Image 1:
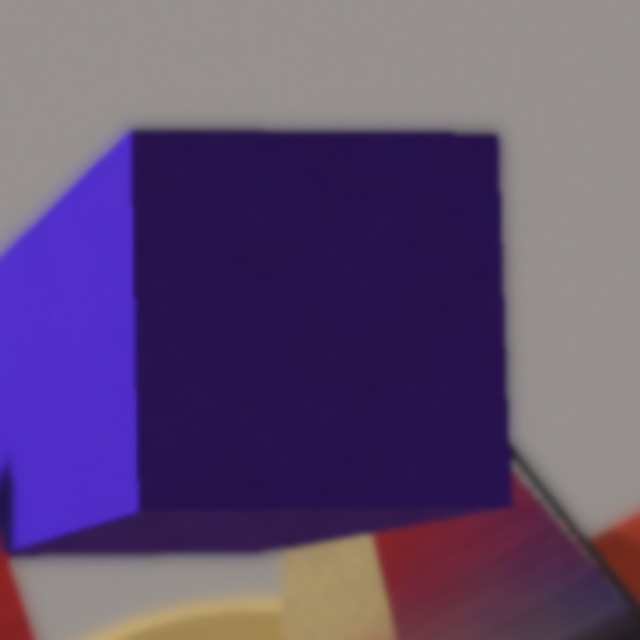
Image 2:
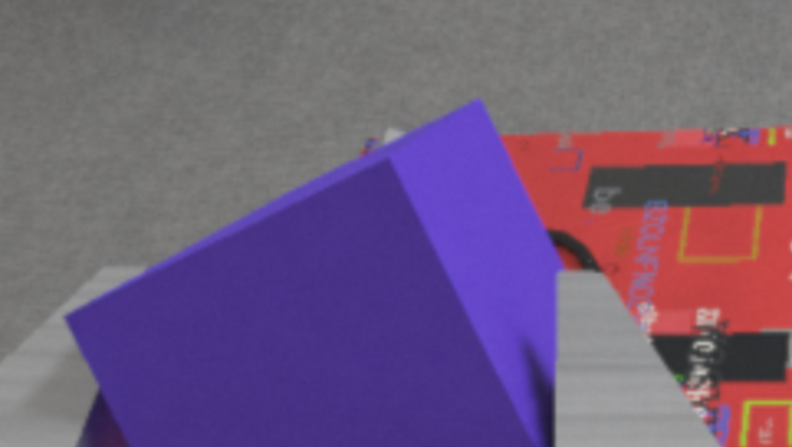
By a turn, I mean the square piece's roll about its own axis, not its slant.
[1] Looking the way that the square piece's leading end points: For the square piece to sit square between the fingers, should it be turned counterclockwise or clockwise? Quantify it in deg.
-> clockwise, 26°

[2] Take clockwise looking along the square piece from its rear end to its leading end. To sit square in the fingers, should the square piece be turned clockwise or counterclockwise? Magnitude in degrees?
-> clockwise, 26°

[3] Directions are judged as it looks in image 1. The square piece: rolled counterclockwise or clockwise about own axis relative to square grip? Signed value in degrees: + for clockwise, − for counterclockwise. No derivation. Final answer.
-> 26
